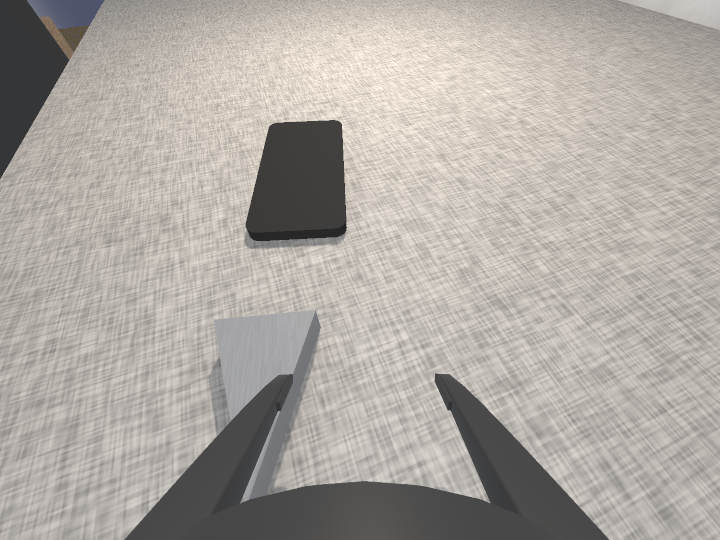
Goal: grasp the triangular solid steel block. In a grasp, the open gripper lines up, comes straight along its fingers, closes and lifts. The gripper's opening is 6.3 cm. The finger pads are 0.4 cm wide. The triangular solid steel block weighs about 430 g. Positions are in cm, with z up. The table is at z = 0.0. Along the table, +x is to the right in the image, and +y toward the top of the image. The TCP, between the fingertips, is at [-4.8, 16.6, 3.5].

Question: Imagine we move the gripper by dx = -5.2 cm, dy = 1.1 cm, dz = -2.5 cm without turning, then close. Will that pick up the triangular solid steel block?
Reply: Yes.

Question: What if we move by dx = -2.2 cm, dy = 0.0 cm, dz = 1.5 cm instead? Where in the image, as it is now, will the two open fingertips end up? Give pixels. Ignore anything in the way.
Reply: [232, 367] and [388, 367]

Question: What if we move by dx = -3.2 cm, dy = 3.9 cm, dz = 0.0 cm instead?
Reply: [243, 301] and [362, 300]

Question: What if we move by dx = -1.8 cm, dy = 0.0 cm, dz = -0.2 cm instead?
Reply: [254, 379] and [392, 378]

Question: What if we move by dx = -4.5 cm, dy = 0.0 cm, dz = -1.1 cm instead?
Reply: [203, 384] and [335, 384]

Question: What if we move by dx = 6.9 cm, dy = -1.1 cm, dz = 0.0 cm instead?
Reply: [453, 403] and [603, 402]

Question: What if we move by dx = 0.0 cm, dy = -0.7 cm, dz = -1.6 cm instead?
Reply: [297, 403] and [430, 402]

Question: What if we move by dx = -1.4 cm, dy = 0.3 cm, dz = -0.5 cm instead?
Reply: [266, 374] and [401, 374]

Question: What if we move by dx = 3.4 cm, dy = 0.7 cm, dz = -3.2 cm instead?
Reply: [367, 380] and [482, 379]
